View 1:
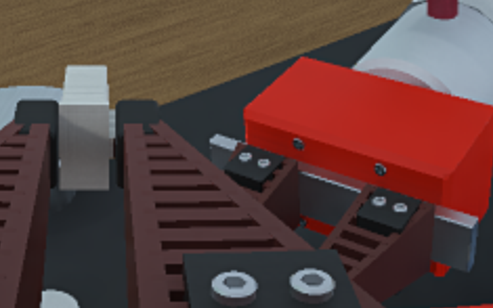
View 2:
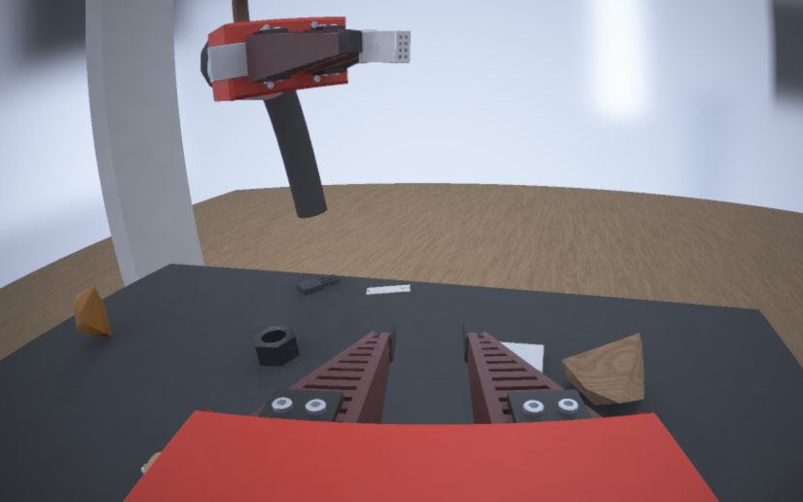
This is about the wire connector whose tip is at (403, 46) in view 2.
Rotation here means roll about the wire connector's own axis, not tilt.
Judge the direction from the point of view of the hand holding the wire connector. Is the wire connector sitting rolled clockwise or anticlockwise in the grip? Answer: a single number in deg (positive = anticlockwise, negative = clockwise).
0
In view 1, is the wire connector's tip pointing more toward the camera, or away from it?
away
